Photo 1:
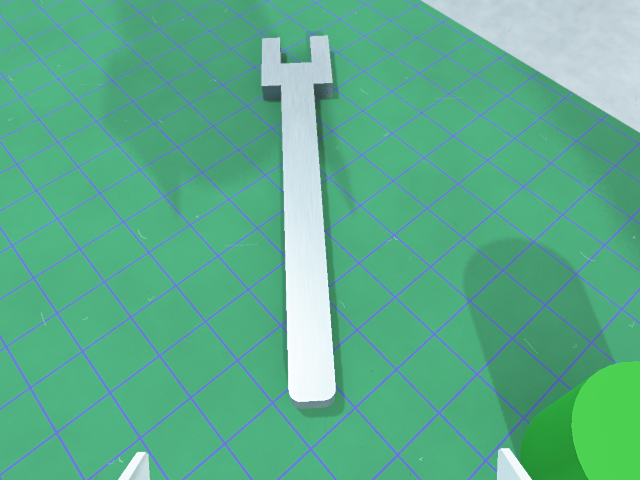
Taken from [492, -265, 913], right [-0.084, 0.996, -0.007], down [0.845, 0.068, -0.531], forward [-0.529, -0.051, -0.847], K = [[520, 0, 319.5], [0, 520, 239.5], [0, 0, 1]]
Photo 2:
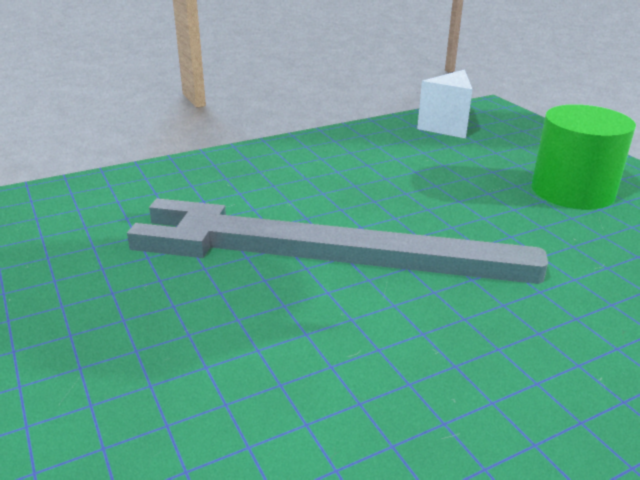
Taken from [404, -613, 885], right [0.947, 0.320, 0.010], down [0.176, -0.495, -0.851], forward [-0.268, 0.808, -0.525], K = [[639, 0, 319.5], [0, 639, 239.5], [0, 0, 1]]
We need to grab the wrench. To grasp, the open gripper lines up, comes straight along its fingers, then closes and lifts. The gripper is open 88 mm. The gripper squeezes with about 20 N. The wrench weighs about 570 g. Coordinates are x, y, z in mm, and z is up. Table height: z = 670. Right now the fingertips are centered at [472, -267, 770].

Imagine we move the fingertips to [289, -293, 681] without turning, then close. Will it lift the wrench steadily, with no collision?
Yes.
